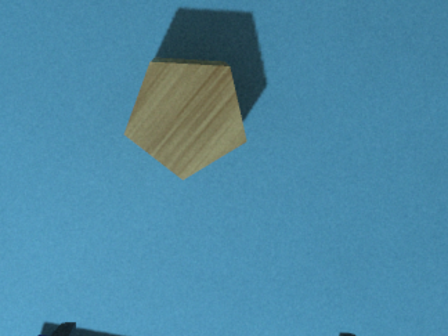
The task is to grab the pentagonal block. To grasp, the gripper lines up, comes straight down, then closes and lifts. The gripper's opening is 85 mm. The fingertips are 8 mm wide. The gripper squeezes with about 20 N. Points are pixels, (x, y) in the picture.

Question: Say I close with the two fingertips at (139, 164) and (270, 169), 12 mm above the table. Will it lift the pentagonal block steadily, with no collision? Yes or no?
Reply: No
